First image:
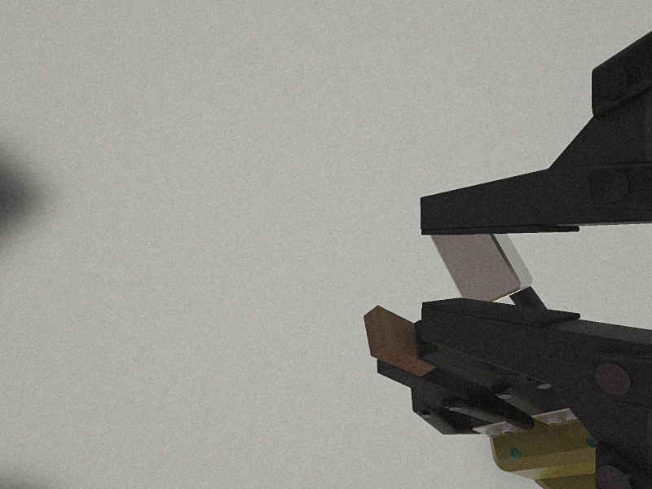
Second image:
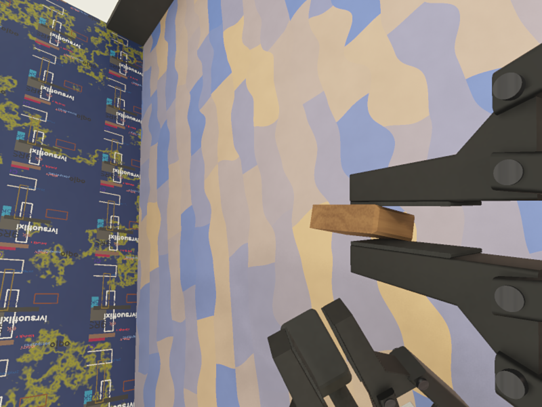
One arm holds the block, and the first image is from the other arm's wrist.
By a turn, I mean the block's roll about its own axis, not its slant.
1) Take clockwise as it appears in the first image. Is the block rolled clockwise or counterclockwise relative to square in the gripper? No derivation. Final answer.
counterclockwise
